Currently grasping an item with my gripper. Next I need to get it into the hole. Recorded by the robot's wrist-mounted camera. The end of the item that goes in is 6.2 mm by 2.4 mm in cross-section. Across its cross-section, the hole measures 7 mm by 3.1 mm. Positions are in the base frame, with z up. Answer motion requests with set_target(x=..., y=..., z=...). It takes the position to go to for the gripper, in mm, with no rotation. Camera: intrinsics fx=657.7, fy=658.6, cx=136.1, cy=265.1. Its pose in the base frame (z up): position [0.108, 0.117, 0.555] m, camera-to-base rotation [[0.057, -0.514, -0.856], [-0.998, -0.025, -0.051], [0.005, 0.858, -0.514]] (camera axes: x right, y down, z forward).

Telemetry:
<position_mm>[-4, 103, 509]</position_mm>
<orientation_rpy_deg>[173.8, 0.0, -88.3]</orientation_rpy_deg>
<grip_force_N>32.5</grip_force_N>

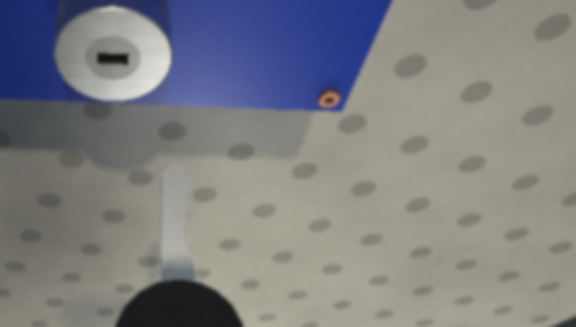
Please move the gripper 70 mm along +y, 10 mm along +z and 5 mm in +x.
set_target(x=1, y=173, z=519)
